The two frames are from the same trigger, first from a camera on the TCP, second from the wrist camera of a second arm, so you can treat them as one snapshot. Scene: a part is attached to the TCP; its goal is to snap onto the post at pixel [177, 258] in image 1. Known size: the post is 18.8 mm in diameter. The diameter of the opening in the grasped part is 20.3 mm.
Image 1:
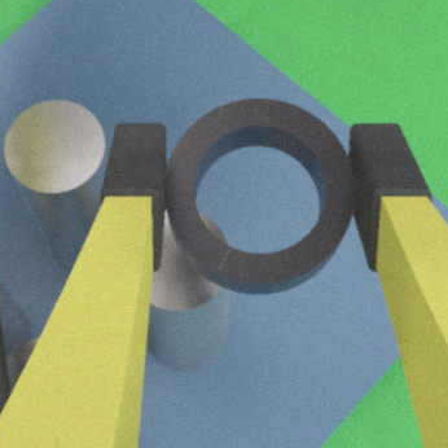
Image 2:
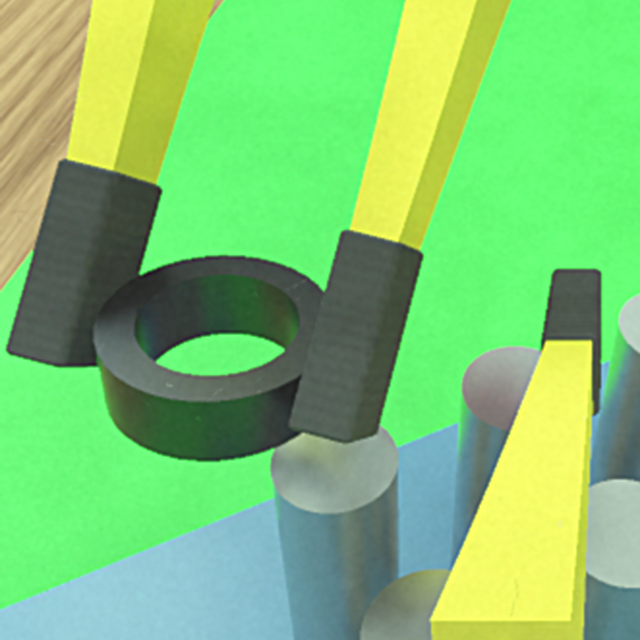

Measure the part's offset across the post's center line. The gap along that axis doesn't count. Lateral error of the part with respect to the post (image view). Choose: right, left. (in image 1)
Right

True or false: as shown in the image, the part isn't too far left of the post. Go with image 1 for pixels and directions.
True

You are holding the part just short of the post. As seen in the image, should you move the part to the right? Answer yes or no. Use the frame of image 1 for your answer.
No

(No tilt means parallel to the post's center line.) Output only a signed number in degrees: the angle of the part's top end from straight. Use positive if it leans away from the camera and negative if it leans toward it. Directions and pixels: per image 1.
-5.7

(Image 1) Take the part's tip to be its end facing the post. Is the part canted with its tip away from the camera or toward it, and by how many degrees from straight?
Tip away from the camera, 5.7°

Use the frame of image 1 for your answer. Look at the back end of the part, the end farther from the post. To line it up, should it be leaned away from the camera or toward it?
Away

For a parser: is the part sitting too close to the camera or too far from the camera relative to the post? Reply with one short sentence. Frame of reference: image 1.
It is too far from the camera.

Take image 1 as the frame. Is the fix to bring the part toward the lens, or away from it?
Toward the lens, 4.2 mm.

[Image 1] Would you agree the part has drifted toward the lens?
No
